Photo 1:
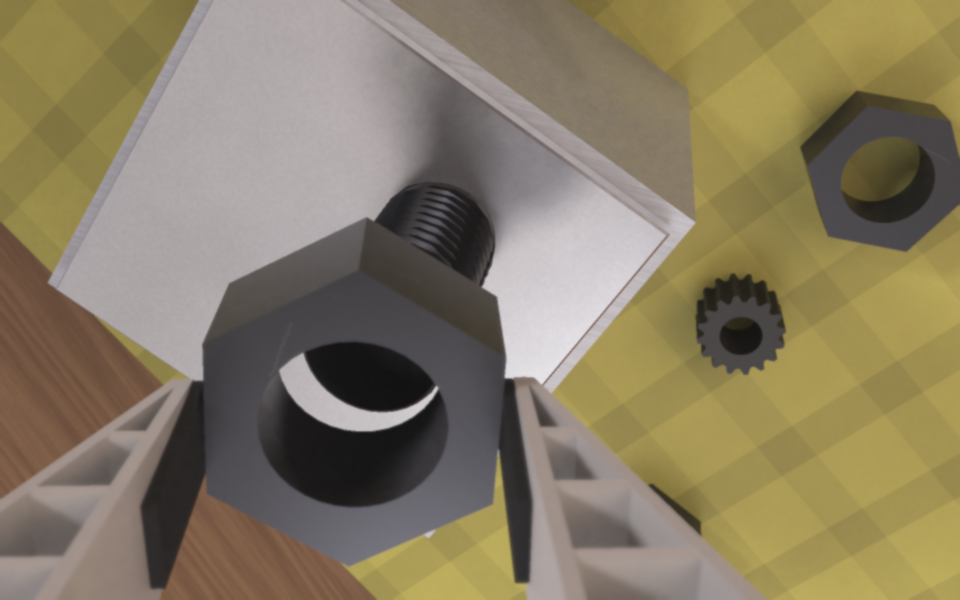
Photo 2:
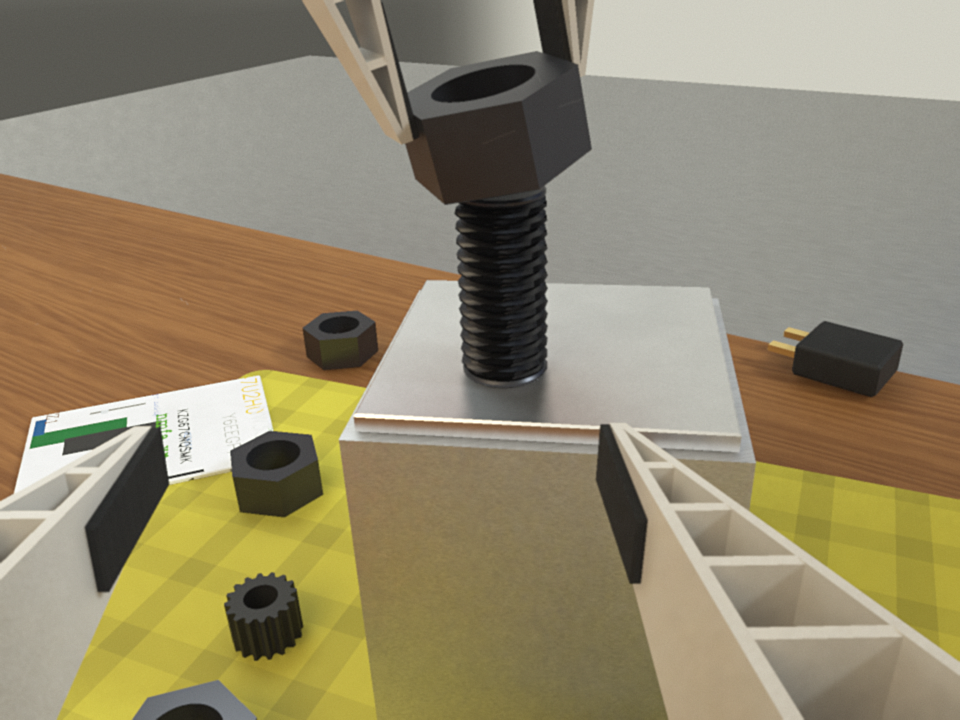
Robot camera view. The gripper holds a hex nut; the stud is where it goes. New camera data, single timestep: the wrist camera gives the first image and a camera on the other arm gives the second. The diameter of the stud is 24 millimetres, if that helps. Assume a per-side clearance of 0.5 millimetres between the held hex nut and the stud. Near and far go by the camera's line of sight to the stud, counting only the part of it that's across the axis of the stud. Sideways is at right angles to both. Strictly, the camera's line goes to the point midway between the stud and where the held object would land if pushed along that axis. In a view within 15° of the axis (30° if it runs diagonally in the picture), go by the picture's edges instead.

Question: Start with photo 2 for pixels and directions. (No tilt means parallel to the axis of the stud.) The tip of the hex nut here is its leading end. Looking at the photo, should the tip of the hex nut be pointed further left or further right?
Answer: It should be pointed further left.

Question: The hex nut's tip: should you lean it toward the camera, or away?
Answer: toward

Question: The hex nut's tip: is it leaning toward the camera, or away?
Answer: away

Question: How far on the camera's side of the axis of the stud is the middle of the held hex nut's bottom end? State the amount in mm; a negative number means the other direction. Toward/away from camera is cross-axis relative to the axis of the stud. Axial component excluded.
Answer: 1.0
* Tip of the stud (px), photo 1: [372, 348]
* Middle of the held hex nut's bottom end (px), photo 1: [361, 358]
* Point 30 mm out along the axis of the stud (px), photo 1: [312, 448]
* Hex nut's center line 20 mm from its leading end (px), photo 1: [353, 425]
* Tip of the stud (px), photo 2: [500, 187]
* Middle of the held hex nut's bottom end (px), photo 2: [501, 165]
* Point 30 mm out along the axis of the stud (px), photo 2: [496, 60]
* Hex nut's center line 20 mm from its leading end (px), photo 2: [483, 84]
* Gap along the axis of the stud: 5.7 mm
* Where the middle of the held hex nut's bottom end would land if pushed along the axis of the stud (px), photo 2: [502, 188]
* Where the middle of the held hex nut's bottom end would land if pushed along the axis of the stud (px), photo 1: [371, 341]
